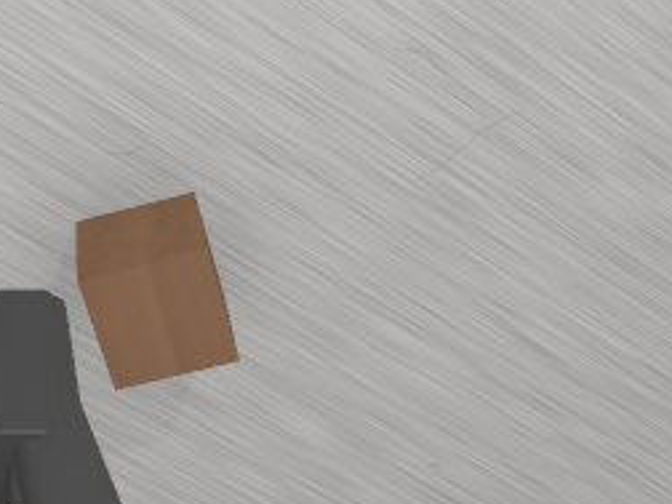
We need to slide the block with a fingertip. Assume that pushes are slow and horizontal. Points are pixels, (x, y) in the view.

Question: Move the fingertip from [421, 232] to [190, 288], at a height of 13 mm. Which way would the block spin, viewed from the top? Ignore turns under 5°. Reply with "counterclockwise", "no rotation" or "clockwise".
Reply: no rotation
